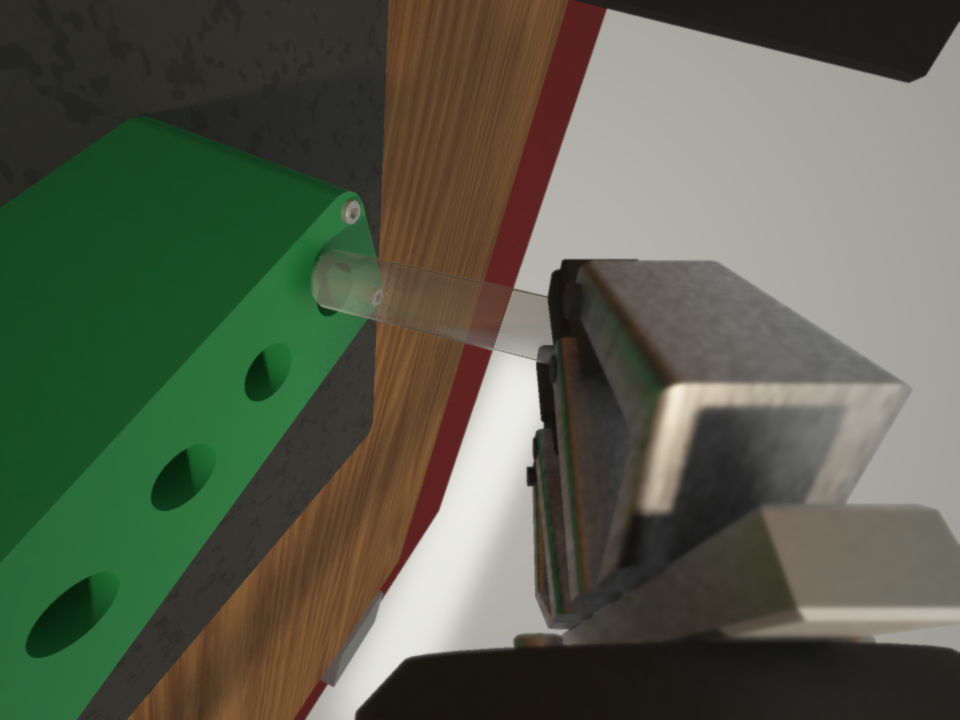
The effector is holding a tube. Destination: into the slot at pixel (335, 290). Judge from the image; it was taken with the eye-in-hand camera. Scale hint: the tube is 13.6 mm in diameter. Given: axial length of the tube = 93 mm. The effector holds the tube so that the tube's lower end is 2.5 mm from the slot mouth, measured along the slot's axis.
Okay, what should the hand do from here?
Tilt the tube's rear end 8 degrees down in the image, pivoting on its tip. Move the tube 1.9 mm down in the image and 9.5 mm away from the camera. Then push it straight in.
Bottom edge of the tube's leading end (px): (320, 303)
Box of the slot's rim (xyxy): [317, 262, 352, 316]
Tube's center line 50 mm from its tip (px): (538, 327)
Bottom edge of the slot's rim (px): (325, 316)
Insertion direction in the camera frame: [-0.90, -0.38, 0.19]
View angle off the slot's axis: 59 degrees
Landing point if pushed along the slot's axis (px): (318, 274)
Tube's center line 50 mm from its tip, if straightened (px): (527, 361)
